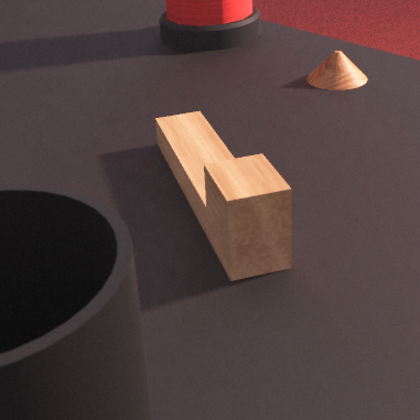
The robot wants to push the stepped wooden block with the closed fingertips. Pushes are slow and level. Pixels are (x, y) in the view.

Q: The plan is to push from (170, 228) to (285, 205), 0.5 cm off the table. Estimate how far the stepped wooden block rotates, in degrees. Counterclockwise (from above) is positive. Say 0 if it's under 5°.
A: 36
